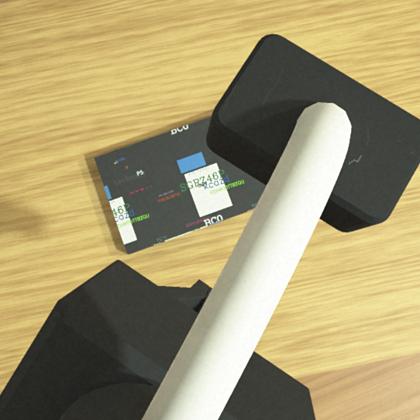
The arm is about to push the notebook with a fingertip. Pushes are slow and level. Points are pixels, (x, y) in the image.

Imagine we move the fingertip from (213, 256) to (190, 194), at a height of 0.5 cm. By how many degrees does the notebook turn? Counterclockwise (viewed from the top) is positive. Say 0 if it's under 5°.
0
